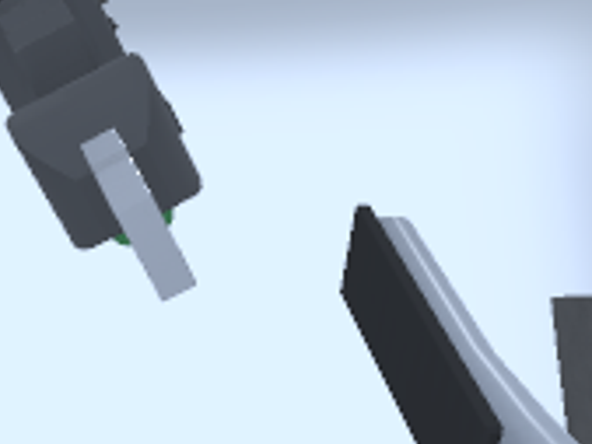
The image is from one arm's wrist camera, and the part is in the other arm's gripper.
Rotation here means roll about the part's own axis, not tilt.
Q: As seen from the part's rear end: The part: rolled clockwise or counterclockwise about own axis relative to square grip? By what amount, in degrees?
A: counterclockwise, 19 degrees
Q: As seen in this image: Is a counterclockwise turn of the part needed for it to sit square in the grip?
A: yes
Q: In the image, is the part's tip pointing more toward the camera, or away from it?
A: toward
